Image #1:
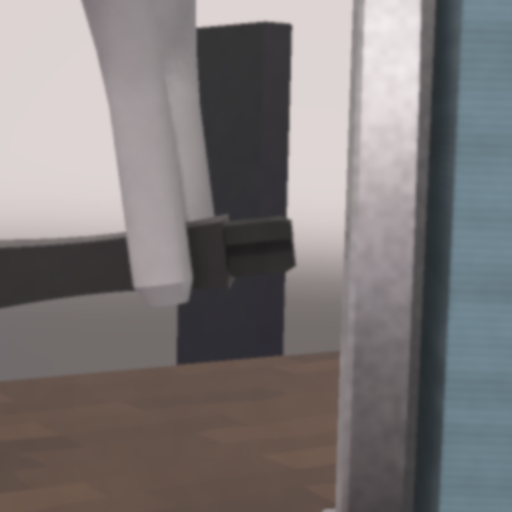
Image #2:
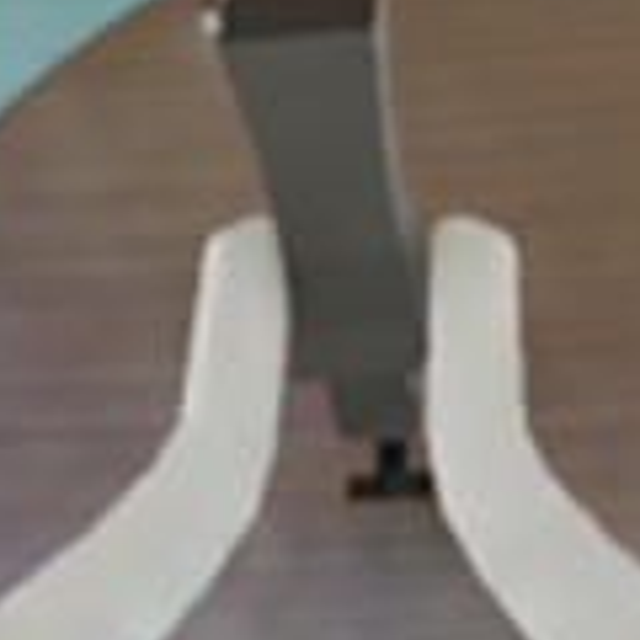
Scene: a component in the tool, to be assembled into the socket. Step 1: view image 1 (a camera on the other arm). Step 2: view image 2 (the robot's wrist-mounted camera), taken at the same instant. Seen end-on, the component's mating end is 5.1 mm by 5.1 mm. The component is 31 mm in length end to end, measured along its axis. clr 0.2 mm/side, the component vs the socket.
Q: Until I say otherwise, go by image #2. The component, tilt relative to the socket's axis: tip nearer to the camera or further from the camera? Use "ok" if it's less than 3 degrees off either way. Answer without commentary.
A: Nearer

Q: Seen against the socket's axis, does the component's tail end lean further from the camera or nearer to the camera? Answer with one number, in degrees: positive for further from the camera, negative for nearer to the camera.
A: +8
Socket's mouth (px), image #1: (347, 245)
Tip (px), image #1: (293, 243)
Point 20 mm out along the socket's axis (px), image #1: (135, 238)
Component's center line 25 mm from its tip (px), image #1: (31, 270)
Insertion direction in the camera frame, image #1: [1.00, 0.03, -0.02]
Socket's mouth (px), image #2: (392, 466)
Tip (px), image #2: (384, 417)
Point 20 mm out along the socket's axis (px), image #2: (345, 253)
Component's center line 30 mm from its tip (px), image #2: (301, 16)
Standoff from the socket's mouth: 5.0 mm
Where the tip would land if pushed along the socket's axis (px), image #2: (395, 466)
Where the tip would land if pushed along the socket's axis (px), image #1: (347, 245)
